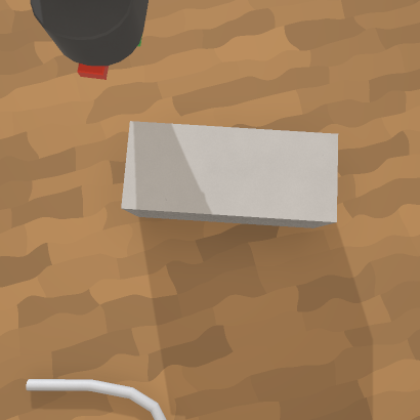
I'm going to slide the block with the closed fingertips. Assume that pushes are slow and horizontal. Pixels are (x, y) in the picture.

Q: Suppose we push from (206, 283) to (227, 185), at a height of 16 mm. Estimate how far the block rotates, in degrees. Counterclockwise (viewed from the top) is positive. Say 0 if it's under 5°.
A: 0
